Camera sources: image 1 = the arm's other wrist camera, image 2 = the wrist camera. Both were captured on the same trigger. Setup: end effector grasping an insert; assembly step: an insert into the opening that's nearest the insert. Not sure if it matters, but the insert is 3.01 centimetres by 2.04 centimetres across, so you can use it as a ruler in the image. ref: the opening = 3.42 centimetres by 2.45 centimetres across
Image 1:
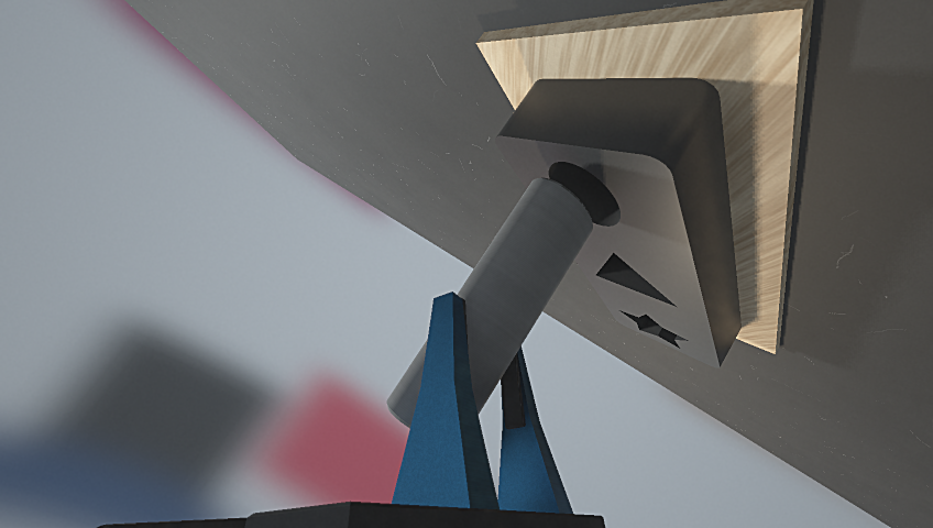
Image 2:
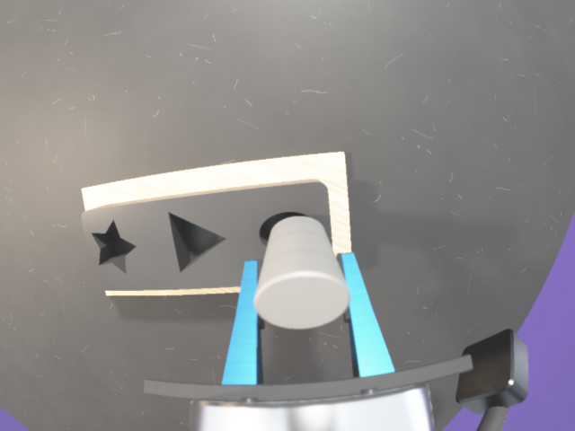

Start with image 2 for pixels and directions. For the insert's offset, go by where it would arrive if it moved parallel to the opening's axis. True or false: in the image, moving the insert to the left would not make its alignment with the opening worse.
True

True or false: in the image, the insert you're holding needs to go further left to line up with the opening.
True

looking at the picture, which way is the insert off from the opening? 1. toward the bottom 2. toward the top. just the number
2

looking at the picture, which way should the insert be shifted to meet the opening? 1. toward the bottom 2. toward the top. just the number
1

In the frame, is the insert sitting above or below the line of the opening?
Above
